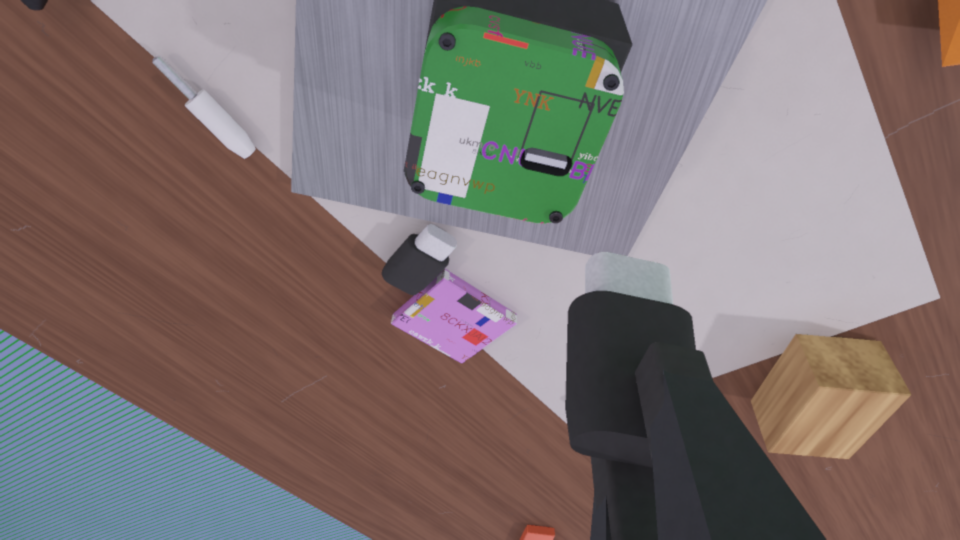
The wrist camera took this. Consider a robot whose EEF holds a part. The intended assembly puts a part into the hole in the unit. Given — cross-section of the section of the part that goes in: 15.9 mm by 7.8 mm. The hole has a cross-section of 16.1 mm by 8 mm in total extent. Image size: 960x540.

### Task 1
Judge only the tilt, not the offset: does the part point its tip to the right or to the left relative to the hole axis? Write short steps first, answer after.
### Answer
Tip at (627, 269)
30 mm back along its center line: (634, 416)
If it were straight, that would be at (653, 400)
The difference has a component of 19.2 px to the left
At about 6.49 px/mm, that's 19.2 / 6.49 = 3.0 mm
Its rear end leans asin(3.0 / 30) = 6° that way, so its tip points to the right
=> right

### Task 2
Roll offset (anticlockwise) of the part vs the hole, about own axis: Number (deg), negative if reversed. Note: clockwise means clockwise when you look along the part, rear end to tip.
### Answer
+1

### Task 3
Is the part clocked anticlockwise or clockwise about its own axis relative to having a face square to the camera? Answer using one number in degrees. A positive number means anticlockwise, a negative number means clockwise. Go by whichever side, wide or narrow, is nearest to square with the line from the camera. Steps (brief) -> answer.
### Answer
Across its tip, its midline runs from (587, 260) to (666, 277)
Square to the camera, that would run from (585, 270) to (670, 267)
So it's rolled about 24° clockwise
=> -24

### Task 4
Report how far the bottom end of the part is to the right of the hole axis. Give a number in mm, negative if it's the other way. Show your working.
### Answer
Tip at (627, 269), hole at (546, 162)
Gap along the axis ≈ 72.9 mm
Pushed straight in, it lands at (592, 91)
Its miss has a component of 54.2 px to the right
Scale that way ≈ 3.46 px/mm
Offset = 54.2 / 3.46 = 15.7 mm
=> +15.7

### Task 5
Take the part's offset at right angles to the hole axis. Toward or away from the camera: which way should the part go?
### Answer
Away from the camera

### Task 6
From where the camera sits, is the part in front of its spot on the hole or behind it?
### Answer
in front

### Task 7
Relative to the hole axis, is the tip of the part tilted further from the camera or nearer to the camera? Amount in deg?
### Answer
nearer, 9°

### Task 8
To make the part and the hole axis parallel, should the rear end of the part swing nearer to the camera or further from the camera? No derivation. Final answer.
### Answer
nearer

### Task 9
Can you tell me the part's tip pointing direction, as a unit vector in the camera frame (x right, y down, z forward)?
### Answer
[0.11, -0.79, 0.60]
